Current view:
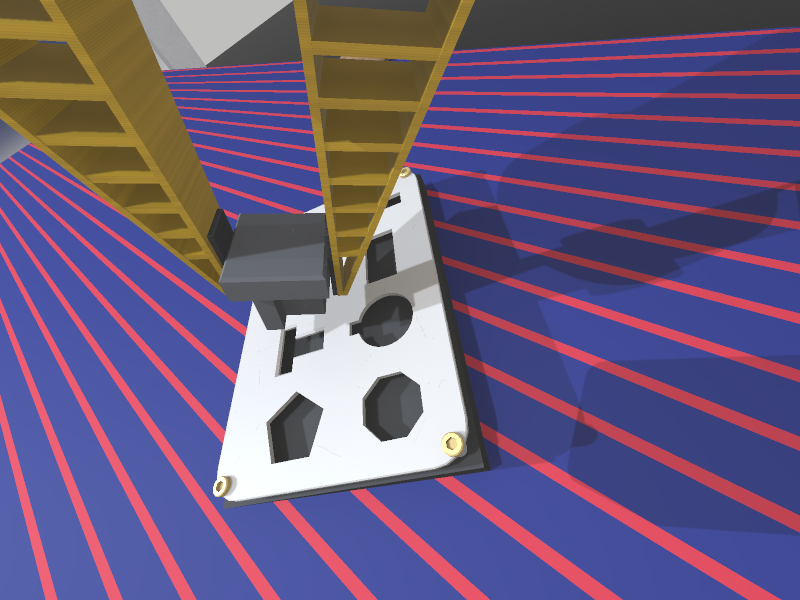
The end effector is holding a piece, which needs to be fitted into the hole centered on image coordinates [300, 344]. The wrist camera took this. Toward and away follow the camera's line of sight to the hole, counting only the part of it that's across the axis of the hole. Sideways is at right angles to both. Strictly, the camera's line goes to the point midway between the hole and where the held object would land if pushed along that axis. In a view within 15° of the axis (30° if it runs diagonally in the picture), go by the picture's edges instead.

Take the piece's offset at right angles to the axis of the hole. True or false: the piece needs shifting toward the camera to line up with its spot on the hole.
False
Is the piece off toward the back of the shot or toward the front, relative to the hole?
Toward the front
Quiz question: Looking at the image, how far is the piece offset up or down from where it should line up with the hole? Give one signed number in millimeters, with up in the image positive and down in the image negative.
+12.7 mm
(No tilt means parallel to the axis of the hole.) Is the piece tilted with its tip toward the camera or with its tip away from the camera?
It's tilted 20° with its tip away from the camera.
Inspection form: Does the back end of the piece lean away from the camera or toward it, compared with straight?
The back end leans 20° toward the camera.
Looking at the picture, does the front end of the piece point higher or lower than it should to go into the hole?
lower
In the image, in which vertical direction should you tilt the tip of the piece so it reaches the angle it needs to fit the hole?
Up
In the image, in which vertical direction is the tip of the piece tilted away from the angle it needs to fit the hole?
Down
